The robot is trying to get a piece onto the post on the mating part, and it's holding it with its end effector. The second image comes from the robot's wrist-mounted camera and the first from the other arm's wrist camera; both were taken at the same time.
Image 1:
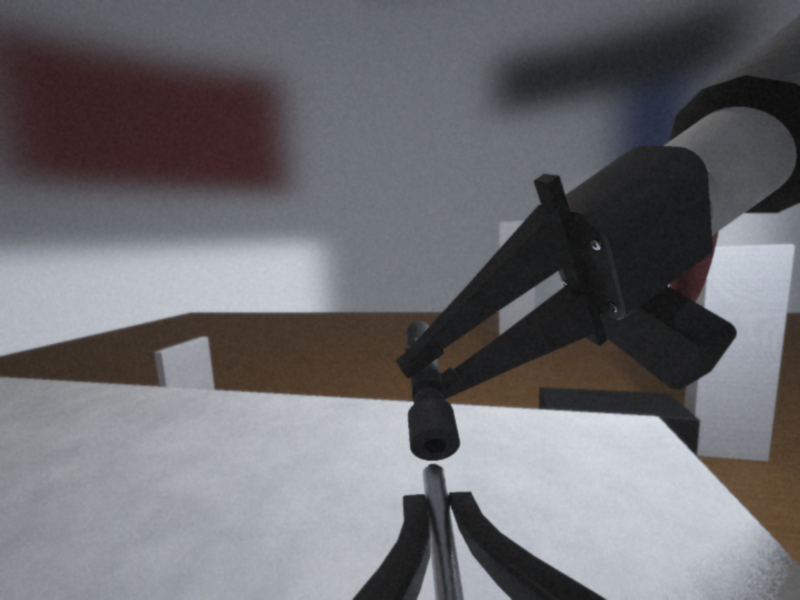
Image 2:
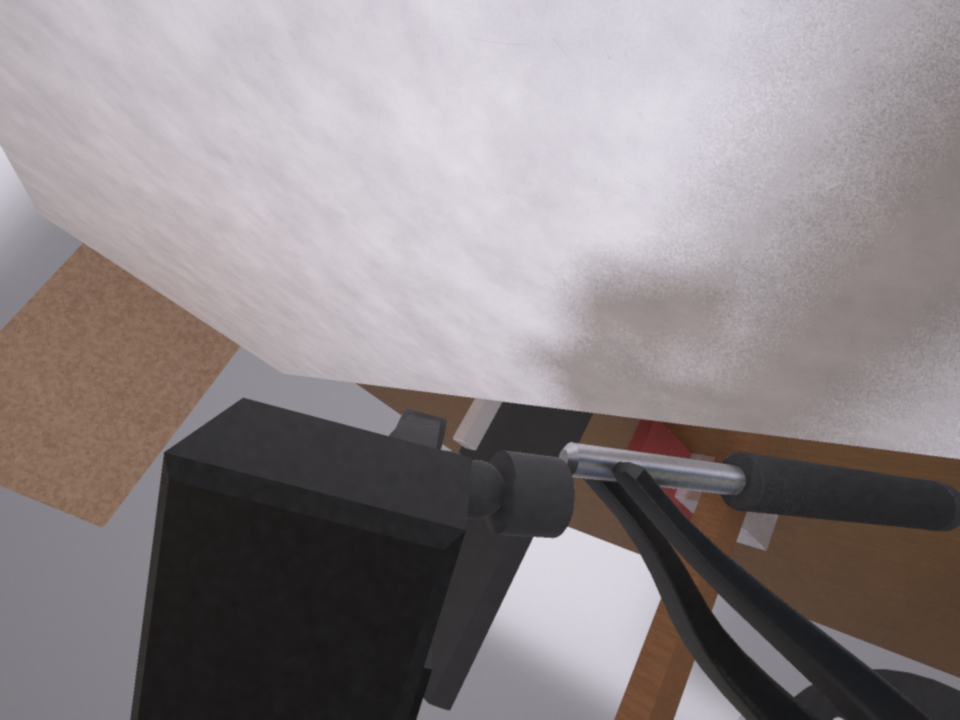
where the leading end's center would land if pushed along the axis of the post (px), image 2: [562, 497]
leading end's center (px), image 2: [554, 497]

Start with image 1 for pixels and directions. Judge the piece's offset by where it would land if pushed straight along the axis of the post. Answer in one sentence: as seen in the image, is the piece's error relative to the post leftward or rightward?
Its error is rightward.

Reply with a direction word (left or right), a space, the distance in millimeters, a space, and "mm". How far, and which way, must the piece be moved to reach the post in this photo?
left 1.9 mm
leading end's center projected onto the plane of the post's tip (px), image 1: [435, 451]
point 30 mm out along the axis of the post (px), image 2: [444, 443]
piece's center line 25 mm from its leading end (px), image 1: [427, 393]
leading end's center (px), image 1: [435, 446]
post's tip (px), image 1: [432, 466]

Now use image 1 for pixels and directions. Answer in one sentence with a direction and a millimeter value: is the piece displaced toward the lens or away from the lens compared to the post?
It is displaced 8.9 mm toward the lens.

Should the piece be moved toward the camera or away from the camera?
away from the camera
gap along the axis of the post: 2.1 mm
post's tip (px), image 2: [563, 458]
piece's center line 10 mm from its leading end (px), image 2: [515, 493]
